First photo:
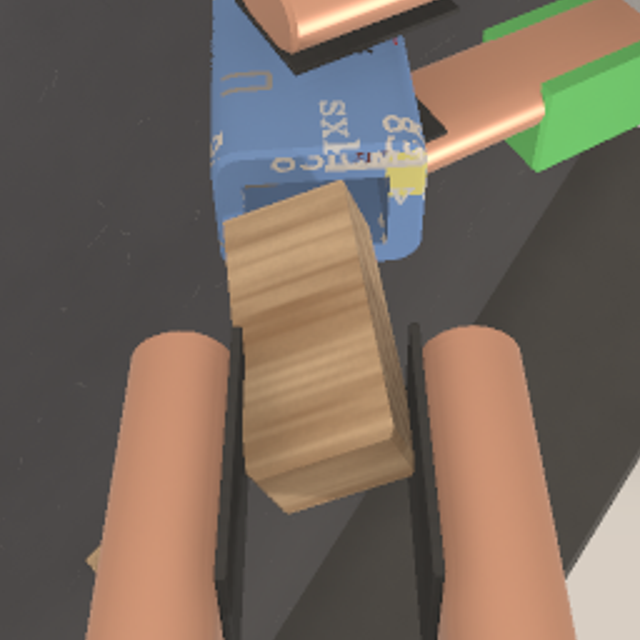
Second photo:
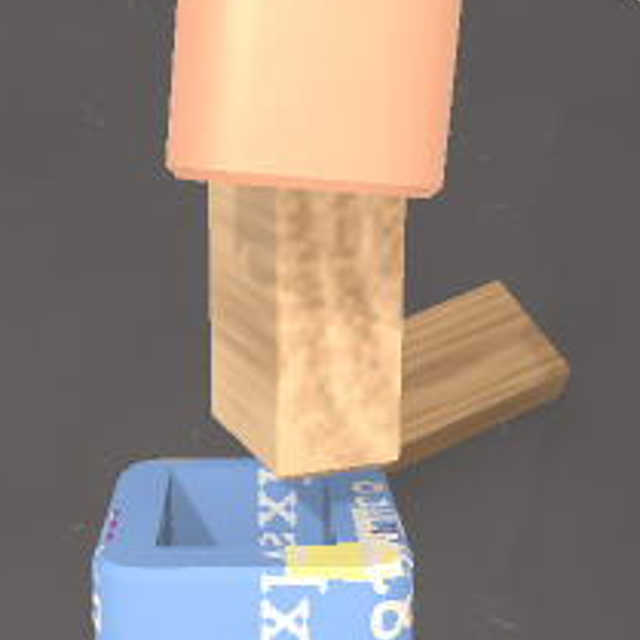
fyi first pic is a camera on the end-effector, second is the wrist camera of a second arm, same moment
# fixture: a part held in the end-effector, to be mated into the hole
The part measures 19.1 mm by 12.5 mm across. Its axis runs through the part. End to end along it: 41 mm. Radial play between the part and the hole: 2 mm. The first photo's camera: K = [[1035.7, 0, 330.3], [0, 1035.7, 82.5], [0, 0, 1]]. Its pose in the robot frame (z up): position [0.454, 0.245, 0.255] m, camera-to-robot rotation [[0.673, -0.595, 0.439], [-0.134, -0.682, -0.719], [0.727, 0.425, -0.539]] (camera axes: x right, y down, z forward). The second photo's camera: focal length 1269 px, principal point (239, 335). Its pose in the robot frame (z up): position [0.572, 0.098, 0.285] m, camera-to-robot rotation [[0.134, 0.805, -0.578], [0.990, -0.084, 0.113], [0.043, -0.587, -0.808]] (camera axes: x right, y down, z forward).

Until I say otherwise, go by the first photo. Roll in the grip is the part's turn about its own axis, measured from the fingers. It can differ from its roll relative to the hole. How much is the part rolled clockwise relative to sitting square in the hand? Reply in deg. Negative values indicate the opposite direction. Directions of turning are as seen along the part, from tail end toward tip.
-20
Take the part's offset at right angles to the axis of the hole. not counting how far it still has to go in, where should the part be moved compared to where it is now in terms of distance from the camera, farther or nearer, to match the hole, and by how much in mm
farther, 6 mm
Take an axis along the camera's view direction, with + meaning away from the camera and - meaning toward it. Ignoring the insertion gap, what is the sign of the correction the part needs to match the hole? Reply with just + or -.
+
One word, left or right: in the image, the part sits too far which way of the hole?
left
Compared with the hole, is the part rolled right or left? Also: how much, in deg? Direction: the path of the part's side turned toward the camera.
20° left
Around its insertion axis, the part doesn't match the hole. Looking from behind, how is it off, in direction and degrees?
Counter-clockwise by 20°
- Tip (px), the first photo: (296, 220)
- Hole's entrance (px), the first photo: (316, 215)
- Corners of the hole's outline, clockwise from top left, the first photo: (240, 185), (390, 176), (386, 243), (247, 252)
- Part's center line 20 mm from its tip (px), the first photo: (314, 331)
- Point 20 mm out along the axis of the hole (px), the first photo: (326, 321)
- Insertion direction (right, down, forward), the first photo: [-0.08, -0.68, 0.73]
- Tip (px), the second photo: (300, 443)
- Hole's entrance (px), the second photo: (246, 503)
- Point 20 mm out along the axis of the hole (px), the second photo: (245, 307)
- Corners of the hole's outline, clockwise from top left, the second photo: (171, 468), (323, 467), (337, 545), (155, 546)
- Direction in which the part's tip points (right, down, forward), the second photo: [0.01, 0.96, 0.27]
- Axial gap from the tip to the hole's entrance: 5 mm
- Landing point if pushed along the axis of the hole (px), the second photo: (300, 492)
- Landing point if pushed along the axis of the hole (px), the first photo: (294, 194)
